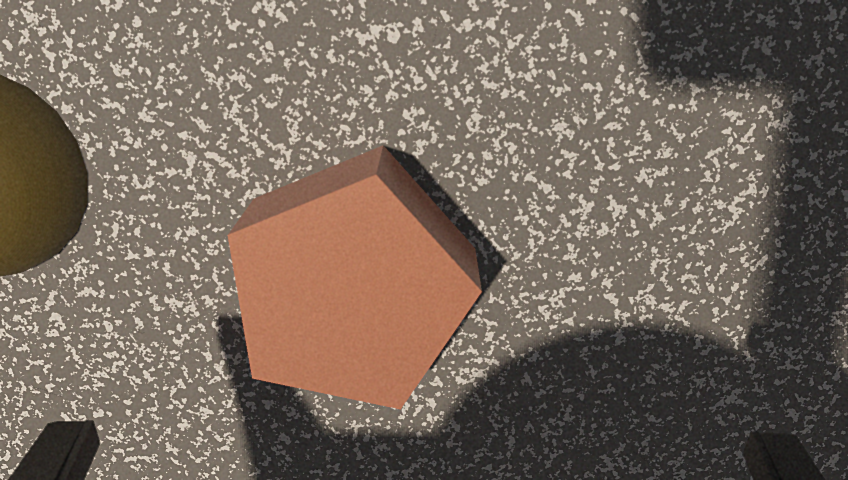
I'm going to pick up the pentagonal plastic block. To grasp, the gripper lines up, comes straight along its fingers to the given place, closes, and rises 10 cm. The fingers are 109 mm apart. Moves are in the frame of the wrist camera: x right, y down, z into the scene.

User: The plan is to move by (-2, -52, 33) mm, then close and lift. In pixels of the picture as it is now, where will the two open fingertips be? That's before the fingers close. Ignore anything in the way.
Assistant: (152, 144) and (673, 152)

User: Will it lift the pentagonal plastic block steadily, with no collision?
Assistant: No

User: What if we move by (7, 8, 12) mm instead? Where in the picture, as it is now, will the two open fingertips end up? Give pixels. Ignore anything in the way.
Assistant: (164, 456) and (759, 466)

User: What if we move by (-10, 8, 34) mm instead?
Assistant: (115, 431) and (635, 439)
